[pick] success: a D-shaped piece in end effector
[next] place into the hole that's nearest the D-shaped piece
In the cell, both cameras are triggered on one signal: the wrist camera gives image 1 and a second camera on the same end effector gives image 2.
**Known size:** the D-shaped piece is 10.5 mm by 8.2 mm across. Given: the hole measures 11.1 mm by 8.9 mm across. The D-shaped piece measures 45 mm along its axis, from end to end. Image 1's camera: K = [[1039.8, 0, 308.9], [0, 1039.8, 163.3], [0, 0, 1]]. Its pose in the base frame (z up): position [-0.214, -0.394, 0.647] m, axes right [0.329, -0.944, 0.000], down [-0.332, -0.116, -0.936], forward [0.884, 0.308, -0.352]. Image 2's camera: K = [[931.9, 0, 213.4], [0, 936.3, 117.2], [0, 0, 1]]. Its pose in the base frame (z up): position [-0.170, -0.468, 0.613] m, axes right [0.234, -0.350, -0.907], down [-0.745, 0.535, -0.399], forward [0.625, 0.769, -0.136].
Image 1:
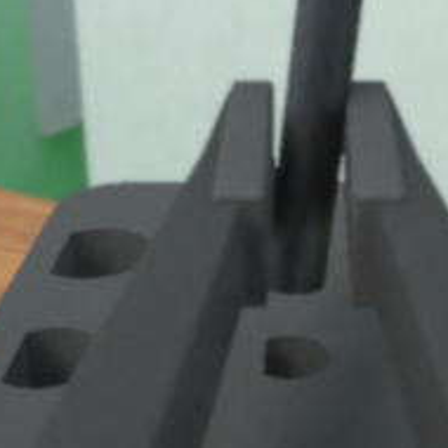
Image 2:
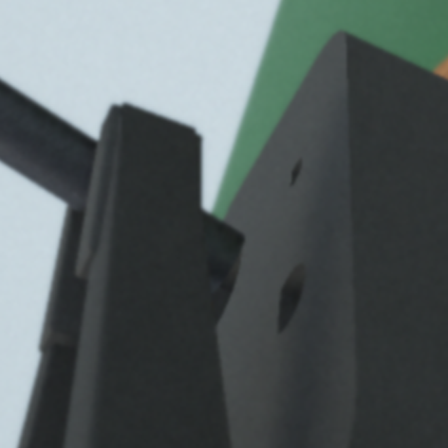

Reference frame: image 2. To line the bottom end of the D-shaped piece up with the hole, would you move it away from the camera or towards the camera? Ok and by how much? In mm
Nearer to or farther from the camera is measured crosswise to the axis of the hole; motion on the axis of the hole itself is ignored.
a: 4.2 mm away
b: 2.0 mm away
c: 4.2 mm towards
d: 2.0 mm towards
d
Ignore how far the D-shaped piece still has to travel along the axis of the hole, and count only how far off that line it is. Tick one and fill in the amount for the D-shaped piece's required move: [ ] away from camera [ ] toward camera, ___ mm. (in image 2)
Toward camera, 2.0 mm
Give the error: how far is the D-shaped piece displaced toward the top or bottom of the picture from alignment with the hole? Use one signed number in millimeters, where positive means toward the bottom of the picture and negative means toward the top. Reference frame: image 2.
-1.1 mm
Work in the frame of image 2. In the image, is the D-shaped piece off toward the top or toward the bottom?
Top
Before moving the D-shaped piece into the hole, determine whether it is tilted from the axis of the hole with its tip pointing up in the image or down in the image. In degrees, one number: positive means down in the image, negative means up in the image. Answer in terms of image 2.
9
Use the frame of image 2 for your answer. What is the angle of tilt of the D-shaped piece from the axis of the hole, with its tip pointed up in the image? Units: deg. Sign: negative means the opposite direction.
-9
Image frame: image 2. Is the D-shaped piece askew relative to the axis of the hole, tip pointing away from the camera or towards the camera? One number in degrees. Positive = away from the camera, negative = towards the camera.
0
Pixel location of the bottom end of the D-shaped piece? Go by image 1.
(285, 279)
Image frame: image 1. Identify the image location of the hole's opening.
(289, 356)
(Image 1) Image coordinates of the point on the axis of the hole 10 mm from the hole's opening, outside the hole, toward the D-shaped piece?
(288, 289)
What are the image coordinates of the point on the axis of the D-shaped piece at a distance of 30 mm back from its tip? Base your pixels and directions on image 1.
(314, 55)
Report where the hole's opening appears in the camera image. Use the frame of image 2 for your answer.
(288, 298)
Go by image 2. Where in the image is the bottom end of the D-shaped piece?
(225, 264)
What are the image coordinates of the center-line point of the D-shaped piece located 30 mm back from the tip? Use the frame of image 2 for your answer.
(54, 155)
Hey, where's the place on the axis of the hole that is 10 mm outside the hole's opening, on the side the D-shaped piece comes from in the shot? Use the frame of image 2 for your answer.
(227, 273)
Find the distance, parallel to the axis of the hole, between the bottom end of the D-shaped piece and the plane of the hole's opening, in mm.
10.3 mm
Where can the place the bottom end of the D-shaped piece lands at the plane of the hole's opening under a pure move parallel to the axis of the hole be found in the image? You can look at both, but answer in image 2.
(287, 290)
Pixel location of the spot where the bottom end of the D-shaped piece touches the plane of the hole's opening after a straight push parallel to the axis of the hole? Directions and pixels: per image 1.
(286, 347)
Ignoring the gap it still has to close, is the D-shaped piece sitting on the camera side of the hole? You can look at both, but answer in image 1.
No
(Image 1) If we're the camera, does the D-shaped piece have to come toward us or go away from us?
toward us
